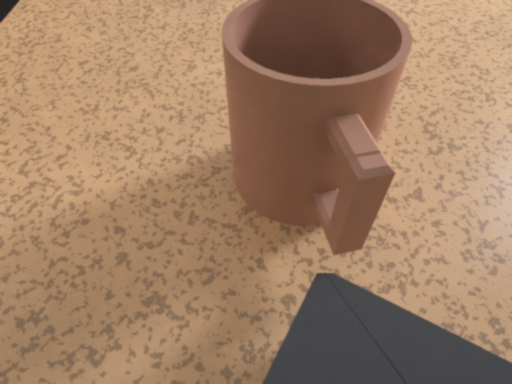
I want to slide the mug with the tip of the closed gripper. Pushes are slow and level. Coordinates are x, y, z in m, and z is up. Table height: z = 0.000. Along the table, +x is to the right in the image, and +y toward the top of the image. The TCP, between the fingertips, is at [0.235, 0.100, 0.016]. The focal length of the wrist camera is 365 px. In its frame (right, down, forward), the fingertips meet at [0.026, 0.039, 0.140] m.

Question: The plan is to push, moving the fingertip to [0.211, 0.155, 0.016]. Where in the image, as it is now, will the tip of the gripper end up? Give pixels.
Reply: [259, 183]

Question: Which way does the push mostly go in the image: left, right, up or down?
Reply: up

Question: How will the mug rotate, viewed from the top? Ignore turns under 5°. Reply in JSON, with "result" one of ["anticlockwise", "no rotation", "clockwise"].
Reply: {"result": "clockwise"}

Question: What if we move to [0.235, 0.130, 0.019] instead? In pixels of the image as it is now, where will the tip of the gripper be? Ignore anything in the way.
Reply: [316, 224]

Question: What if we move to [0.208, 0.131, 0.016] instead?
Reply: [254, 226]

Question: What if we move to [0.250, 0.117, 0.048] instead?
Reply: [374, 208]
